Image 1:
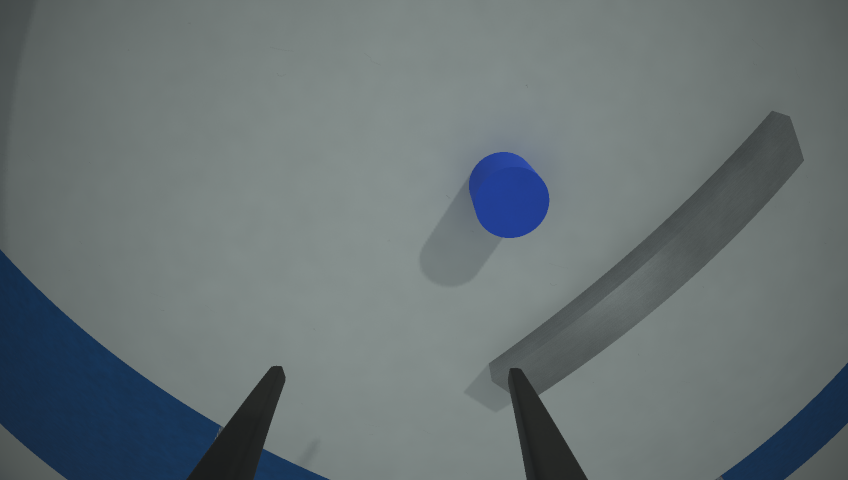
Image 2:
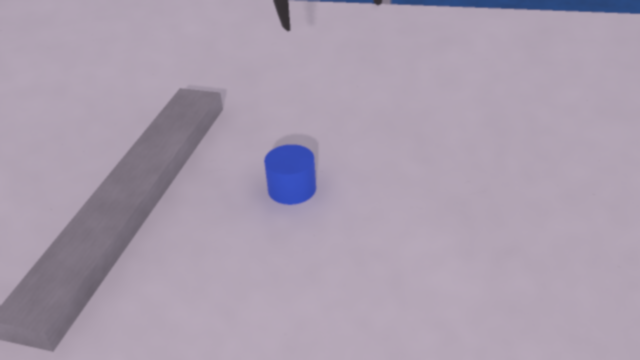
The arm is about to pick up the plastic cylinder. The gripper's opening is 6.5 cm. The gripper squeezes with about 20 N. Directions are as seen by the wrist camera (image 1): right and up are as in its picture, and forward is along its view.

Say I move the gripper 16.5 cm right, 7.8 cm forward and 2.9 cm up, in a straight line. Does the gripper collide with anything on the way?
No
